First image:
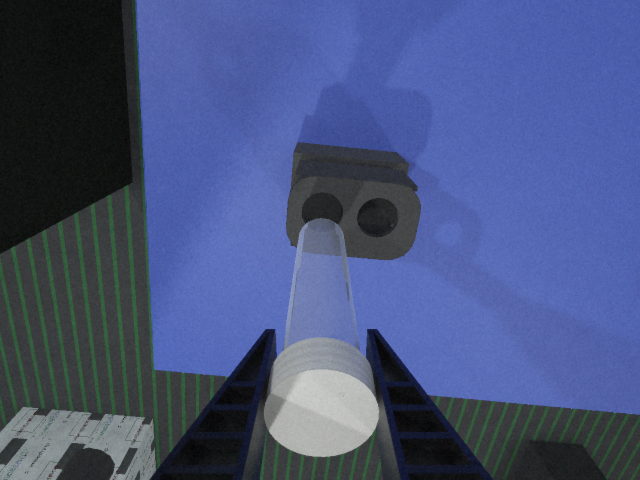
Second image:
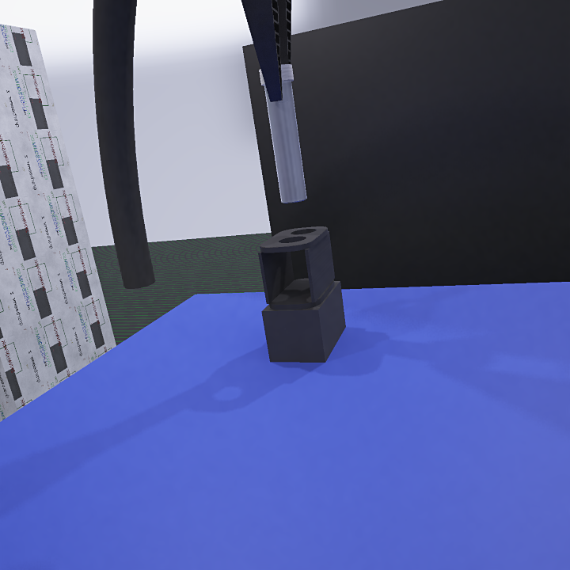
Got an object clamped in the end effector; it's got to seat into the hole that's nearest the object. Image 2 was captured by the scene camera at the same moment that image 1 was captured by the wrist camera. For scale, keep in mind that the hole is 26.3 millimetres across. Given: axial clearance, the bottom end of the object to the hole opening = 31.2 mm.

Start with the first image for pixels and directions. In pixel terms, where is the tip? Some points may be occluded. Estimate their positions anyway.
[321, 239]
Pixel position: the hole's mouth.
[322, 212]
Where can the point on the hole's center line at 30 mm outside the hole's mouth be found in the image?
[322, 229]
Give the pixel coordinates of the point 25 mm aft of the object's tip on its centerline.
[321, 257]
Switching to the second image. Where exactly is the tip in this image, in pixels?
[294, 201]
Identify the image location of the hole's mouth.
[303, 231]
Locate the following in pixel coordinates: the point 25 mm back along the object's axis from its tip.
[290, 175]
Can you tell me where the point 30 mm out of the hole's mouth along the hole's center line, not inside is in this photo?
[299, 201]
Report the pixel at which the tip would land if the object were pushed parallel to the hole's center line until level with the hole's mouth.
[298, 231]
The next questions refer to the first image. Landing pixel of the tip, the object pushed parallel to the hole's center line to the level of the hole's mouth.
[321, 220]
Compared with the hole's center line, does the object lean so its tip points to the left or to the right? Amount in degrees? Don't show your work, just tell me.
0°
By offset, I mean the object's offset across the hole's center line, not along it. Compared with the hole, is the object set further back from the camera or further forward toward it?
Further back
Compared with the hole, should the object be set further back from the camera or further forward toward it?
Further forward
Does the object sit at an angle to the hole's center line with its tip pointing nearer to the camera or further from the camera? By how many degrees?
0°
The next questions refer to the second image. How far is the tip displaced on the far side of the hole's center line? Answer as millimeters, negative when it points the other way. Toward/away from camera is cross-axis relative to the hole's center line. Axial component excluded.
1.8
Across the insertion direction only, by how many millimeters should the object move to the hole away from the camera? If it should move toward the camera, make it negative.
-1.8 mm
